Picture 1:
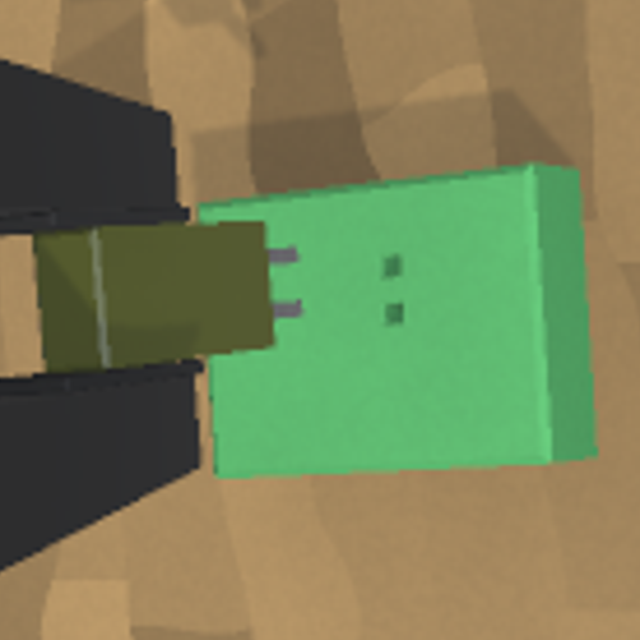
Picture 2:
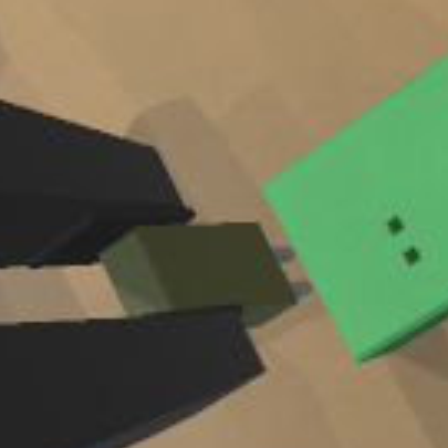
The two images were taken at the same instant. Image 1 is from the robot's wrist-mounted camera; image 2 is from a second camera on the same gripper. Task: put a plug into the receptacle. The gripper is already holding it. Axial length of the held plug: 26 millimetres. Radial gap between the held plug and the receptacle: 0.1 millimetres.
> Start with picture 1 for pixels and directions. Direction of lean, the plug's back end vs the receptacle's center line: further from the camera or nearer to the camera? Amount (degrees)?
0.3 degrees further

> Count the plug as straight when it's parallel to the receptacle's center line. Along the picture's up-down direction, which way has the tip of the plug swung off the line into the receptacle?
Upward

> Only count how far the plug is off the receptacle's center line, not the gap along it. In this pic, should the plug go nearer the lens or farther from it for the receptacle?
Farther

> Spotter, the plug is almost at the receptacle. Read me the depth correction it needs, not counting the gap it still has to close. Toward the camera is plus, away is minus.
-2.3 mm
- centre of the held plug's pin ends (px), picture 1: [293, 282]
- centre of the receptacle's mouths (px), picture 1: [391, 289]
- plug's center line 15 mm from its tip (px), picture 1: [171, 292]
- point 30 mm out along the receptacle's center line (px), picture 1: [175, 284]
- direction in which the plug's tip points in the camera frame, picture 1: [0.53, -0.10, 0.84]
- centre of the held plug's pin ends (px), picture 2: [297, 271]
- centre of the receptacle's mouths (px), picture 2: [403, 240]
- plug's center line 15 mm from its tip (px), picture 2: [211, 278]
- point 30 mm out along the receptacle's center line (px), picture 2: [256, 268]
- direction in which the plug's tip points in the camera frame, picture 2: [0.53, -0.10, 0.84]
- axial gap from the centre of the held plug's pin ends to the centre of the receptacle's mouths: 19.0 mm
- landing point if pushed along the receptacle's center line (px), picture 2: [386, 253]
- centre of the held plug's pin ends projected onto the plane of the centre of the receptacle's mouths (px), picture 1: [419, 285]

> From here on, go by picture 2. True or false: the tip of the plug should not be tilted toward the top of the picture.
False

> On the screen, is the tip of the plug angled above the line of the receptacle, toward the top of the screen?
No
